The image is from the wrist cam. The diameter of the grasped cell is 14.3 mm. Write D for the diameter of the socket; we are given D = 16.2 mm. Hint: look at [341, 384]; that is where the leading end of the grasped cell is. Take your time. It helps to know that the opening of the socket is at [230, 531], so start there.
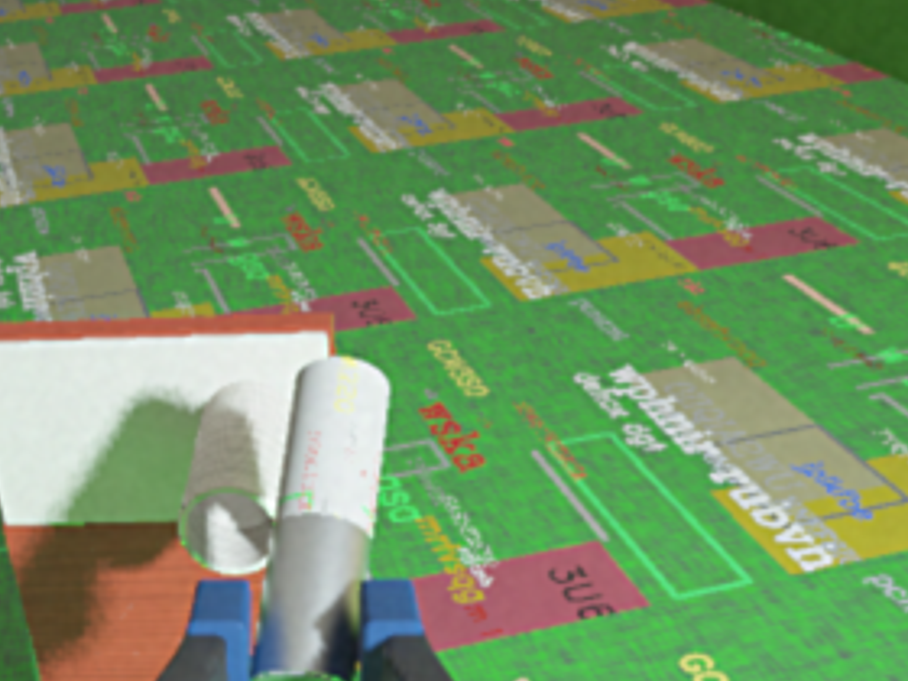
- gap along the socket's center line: 12.3 mm
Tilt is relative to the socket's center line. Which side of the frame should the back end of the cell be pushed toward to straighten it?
Right
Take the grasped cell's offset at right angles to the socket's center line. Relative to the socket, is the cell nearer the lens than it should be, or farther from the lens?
Nearer
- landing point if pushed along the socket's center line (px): [343, 347]
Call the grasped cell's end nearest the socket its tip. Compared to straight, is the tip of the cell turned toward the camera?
Yes
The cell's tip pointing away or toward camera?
toward
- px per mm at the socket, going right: 5.7
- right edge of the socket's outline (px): [276, 537]
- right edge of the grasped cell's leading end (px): [388, 391]
